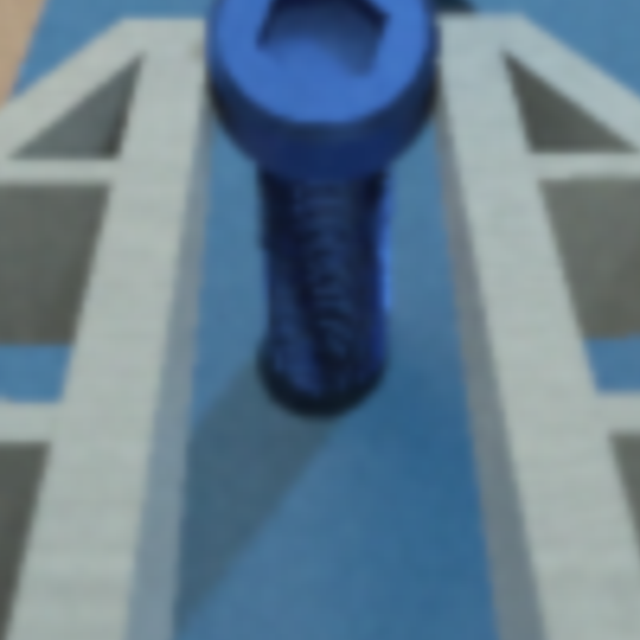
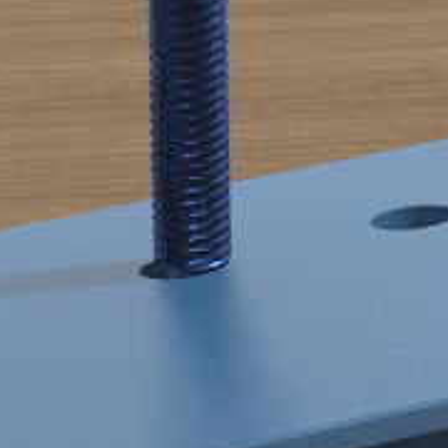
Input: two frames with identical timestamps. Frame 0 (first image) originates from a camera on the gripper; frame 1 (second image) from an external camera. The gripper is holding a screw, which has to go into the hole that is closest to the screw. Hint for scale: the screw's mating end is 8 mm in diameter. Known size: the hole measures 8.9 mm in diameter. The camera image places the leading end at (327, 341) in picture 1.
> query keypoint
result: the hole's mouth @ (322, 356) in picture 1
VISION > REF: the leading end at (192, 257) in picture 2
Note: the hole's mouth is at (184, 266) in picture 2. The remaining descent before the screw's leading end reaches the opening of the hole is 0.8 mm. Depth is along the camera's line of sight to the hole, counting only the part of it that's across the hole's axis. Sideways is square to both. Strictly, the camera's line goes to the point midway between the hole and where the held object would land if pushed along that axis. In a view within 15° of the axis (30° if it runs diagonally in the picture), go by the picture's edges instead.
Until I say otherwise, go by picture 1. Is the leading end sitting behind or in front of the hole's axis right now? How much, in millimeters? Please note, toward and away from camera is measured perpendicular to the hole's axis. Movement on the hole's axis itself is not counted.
0.4 mm behind
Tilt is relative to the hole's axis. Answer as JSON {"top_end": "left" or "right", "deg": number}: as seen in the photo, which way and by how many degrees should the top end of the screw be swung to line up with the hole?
{"top_end": "left", "deg": 9}
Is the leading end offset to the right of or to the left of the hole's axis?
Right
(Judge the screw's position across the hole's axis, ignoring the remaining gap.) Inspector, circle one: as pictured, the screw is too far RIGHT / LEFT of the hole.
Right
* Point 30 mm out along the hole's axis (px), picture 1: (225, 170)
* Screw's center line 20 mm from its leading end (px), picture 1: (325, 220)
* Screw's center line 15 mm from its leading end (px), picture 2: (189, 118)
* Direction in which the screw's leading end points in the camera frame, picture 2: [-0.04, 0.94, 0.34]
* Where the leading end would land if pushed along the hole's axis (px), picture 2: (193, 265)
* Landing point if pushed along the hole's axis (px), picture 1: (329, 345)
